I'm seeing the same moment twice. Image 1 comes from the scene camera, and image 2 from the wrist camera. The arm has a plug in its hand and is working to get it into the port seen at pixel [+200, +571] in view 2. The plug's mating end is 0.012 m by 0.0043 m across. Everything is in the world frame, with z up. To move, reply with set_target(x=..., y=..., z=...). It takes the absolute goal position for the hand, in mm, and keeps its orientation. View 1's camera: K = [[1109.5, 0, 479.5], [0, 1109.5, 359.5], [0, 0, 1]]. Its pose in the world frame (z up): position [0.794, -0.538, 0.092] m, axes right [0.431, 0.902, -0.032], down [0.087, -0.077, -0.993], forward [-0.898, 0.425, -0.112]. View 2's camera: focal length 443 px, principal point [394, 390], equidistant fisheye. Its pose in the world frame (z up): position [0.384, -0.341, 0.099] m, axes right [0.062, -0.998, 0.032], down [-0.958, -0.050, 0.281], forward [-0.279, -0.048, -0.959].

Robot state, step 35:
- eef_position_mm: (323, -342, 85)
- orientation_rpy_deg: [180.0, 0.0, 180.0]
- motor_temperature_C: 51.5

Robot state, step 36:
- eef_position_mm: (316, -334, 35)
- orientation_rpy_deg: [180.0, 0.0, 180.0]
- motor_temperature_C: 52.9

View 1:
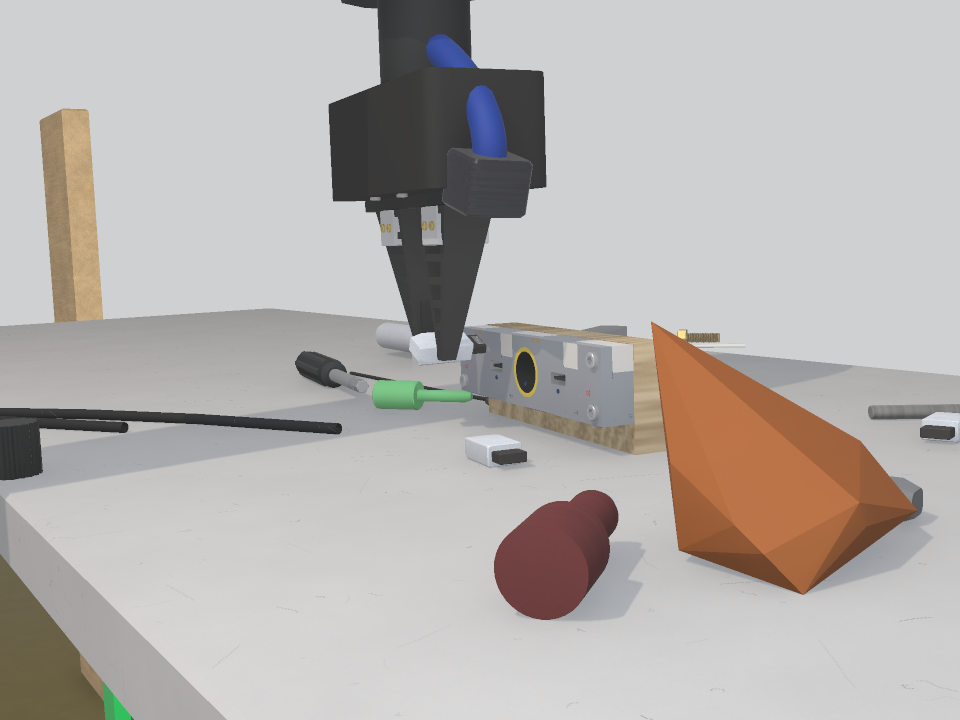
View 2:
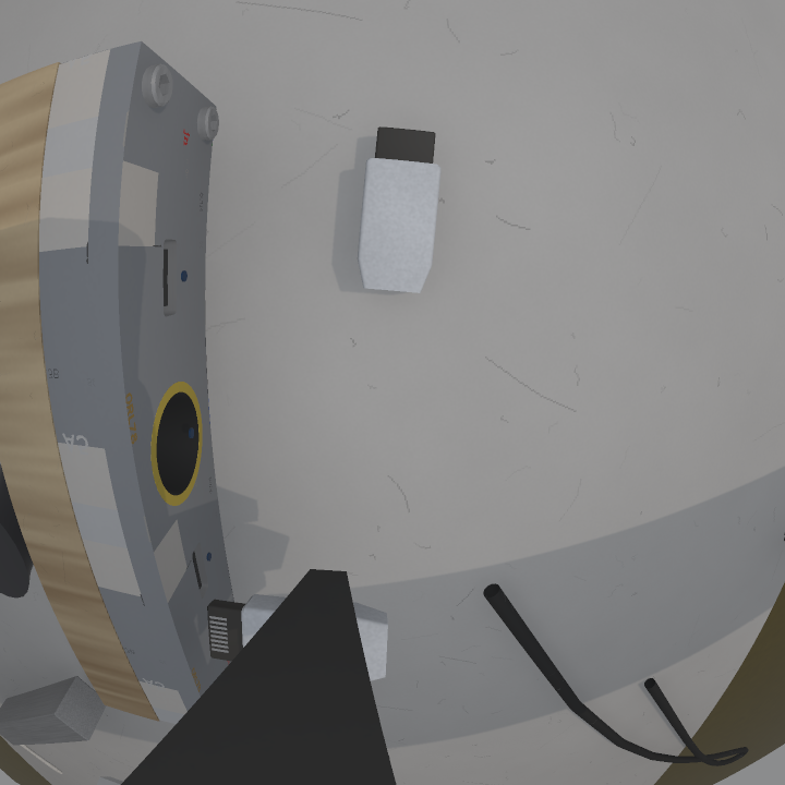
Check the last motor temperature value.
52.9 C
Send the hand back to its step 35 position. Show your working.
Now at (316, -334, 35)
Move by (7, -8, 50)
x: 316 + 7 = 323
y: -334 - 8 = -342
z: 35 + 50 = 85
So: set_target(x=323, y=-342, z=85)
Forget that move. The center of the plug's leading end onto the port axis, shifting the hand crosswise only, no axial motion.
set_target(x=322, y=-334, z=24)
